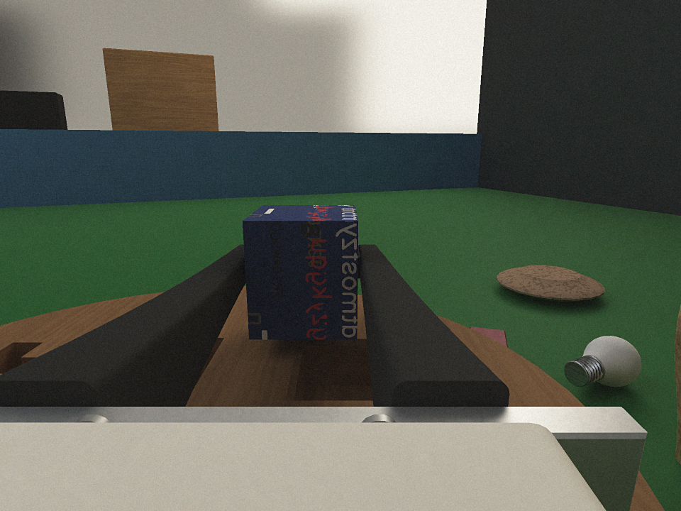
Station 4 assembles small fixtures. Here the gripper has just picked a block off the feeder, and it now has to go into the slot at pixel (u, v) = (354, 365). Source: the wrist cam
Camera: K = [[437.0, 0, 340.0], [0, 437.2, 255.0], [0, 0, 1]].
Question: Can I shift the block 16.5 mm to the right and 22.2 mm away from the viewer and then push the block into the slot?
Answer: Not yet. That move goes the wrong way. Shift the block 16.5 mm to the right and 22.2 mm toward the viewer. Then push it straight in.
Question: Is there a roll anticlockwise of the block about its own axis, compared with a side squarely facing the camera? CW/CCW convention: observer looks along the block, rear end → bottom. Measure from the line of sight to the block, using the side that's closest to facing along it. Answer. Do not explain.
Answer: No
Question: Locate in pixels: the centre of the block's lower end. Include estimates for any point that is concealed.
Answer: (307, 318)
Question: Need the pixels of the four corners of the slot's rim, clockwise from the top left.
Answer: (303, 341), (402, 341), (420, 396), (293, 396)
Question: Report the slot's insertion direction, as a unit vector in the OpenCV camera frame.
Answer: [0.00, 0.97, 0.25]
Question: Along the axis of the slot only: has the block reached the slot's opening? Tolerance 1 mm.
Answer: No
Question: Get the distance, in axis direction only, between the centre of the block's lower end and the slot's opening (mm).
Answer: 7.4 mm
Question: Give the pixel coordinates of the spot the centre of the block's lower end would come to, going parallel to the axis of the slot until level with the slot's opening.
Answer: (307, 337)
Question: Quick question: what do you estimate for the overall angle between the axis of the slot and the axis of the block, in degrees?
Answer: 0°
